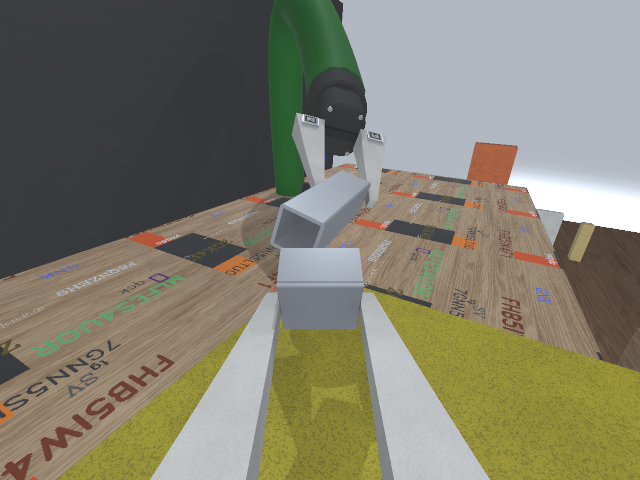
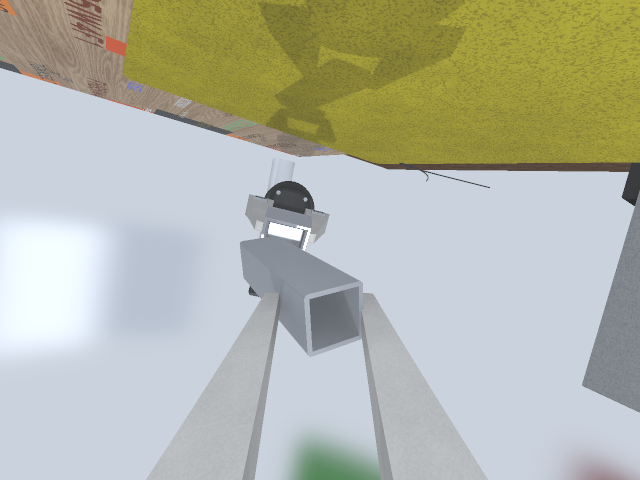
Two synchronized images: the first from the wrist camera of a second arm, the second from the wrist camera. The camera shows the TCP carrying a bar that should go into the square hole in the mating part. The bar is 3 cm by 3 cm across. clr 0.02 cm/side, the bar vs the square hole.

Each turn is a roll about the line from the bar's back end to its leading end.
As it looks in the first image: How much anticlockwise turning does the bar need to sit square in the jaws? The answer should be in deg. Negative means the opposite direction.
4
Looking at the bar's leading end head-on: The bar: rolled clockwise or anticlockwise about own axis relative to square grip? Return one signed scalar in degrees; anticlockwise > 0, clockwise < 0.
-4
